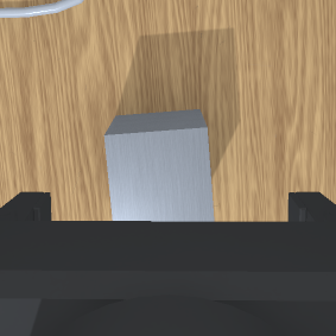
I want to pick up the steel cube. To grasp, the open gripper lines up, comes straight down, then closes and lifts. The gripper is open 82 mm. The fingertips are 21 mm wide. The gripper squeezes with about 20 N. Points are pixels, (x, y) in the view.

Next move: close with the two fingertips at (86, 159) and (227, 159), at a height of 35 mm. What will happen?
It's held firmly, and lifts cleanly.
